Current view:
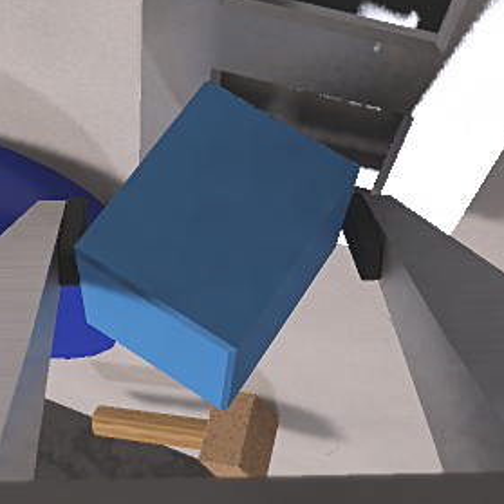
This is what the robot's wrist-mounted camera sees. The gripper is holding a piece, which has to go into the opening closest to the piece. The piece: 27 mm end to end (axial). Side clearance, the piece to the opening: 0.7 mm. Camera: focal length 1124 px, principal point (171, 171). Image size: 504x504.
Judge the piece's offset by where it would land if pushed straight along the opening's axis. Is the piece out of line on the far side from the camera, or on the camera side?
On the camera side, 1.5 mm.
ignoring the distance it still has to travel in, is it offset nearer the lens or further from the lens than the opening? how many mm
nearer the lens, 1.5 mm
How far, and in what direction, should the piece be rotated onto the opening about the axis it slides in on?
2 degrees clockwise
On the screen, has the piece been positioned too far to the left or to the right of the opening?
It has been positioned too far to the left.
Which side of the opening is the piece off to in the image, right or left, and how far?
Left, 2.0 mm
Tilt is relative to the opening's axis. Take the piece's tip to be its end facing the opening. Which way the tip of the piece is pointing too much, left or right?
It points too much to the right.
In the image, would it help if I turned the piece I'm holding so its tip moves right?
No
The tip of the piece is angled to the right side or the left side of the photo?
It is angled to the right side.
